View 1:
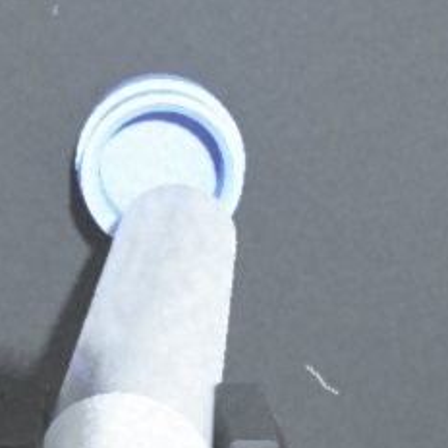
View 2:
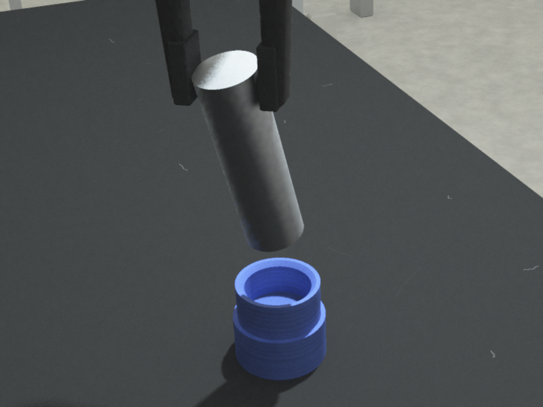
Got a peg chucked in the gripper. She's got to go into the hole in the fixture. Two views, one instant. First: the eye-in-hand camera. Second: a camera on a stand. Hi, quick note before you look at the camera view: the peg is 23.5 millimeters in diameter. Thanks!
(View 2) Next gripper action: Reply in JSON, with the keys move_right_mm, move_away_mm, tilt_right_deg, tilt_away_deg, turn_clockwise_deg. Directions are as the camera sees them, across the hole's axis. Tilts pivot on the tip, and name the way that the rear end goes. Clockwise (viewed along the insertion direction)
{"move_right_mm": 0.2, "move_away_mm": 8.1, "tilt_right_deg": 11, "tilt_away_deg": 10, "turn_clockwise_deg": 0}
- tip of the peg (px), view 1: [176, 238]
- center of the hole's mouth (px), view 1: [162, 175]
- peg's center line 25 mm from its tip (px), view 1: [163, 296]
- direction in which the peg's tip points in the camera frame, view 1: [0.14, -0.43, 0.89]
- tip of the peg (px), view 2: [274, 230]
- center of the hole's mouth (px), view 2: [277, 281]
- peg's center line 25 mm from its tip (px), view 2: [259, 182]
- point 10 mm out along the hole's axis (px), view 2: [276, 262]
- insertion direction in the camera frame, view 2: [0.04, 0.86, 0.50]
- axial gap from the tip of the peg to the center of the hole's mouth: 30.4 mm
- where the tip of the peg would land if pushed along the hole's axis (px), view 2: [277, 293]
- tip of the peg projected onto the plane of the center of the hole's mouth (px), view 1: [171, 209]
